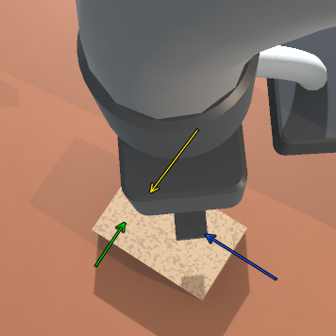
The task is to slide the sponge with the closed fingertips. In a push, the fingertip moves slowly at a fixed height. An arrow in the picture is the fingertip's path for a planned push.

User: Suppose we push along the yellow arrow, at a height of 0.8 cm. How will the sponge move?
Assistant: It slides, and turns counterclockwise by about 20° (seen from above).

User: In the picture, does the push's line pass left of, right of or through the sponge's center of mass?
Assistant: Left of it

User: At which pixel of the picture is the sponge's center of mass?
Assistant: (170, 231)
